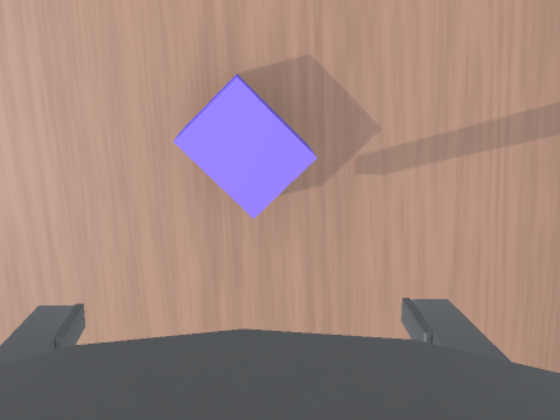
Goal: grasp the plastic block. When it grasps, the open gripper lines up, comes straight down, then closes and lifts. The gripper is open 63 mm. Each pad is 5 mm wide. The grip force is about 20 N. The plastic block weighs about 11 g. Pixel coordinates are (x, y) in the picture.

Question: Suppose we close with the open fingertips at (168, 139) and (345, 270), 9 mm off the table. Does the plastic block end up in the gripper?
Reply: No.
